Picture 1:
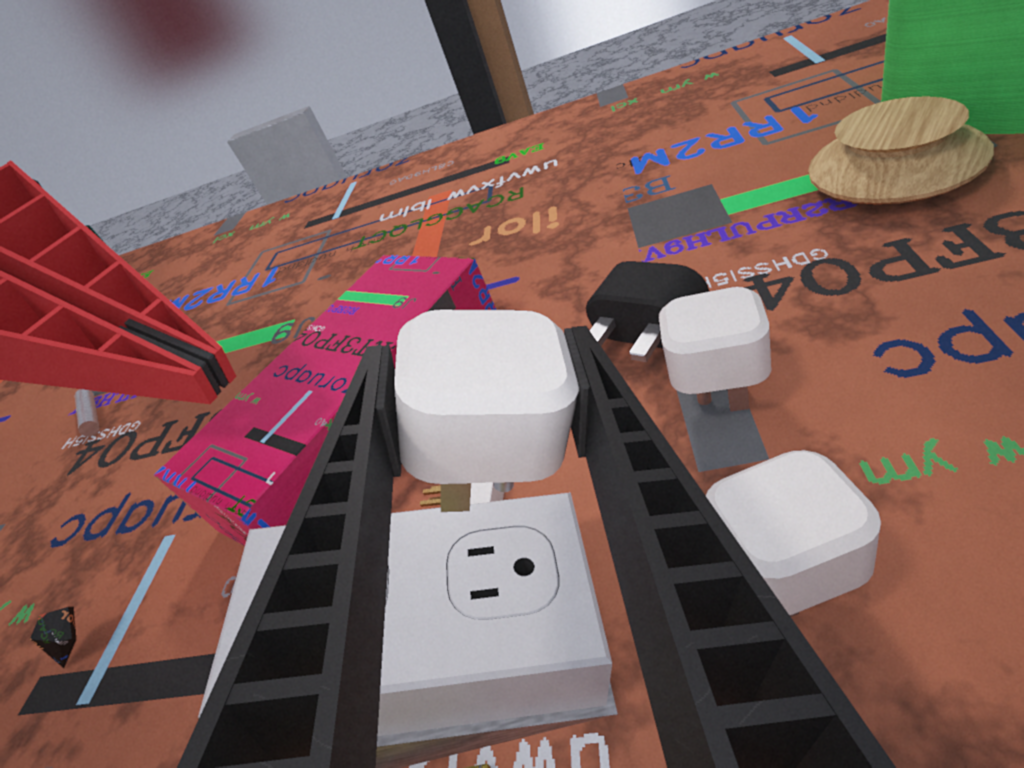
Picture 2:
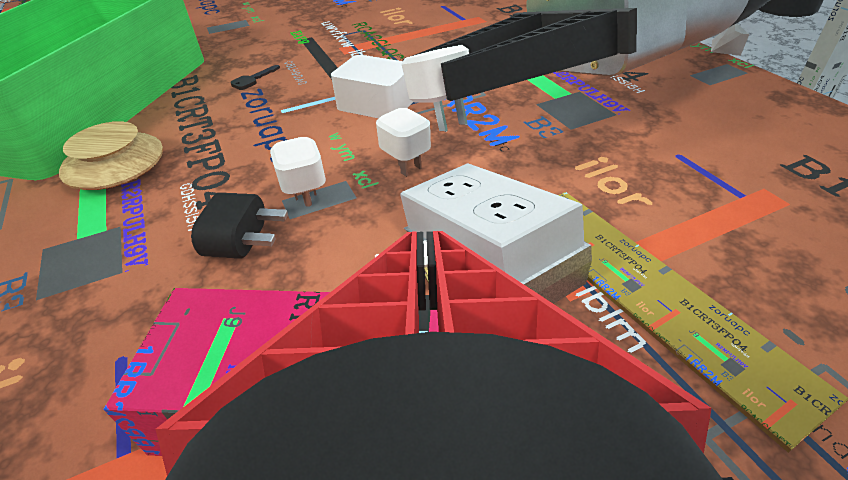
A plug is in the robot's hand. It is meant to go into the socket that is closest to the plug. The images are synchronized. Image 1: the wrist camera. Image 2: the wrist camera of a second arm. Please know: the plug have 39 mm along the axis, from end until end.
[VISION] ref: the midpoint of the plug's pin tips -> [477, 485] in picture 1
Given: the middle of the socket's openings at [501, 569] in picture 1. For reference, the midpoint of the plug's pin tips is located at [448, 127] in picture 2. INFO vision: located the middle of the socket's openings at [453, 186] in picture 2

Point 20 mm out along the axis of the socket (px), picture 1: [497, 523]
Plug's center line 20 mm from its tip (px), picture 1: [481, 423]
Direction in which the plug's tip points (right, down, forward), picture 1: [-0.07, 0.75, 0.66]
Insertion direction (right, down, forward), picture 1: [0.05, 0.77, 0.64]
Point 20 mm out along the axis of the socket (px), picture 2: [447, 154]
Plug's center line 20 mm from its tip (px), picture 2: [440, 90]
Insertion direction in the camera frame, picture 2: [0.19, 0.85, 0.48]
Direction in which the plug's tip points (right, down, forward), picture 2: [0.22, 0.90, 0.37]
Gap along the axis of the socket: 0.036 m
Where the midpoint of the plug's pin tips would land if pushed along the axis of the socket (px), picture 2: [459, 187]
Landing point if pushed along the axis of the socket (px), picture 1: [488, 575]
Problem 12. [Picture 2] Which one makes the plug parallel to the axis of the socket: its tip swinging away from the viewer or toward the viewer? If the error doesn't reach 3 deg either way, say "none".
Away
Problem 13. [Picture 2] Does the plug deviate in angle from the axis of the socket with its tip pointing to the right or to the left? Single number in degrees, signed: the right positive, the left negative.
1
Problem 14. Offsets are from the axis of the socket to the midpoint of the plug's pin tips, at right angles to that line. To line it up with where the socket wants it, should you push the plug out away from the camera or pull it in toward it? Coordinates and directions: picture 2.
Push out
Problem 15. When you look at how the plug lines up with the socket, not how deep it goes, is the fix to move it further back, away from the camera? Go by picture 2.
Yes
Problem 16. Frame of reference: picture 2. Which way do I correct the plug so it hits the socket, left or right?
left
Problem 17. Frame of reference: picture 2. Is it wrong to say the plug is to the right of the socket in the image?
No
